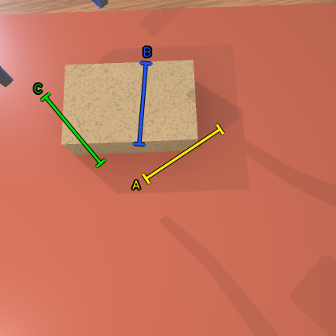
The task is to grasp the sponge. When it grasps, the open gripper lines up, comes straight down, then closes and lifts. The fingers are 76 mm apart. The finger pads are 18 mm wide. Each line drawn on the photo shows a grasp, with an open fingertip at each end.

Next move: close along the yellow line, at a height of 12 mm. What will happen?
It slips out as the fingers close.
